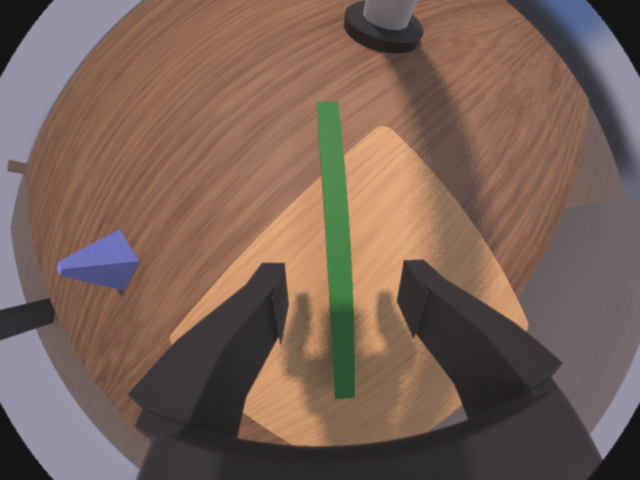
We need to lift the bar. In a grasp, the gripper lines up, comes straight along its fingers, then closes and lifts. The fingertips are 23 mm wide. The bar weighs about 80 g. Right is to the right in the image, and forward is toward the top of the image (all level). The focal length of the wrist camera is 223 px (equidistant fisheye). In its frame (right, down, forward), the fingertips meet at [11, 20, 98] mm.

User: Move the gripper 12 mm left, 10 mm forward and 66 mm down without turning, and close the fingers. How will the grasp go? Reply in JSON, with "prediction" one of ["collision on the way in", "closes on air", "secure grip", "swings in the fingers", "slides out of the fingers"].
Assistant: {"prediction": "secure grip"}

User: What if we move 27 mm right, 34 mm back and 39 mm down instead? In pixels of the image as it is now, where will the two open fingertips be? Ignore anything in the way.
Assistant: [338, 322] and [413, 317]

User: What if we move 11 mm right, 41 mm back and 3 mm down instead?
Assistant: [312, 359] and [409, 352]

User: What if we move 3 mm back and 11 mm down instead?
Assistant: [290, 286] and [392, 284]

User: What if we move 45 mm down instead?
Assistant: [297, 269] and [376, 268]

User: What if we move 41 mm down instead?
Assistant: [297, 270] and [378, 269]

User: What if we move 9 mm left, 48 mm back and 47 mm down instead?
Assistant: [286, 335] and [359, 334]
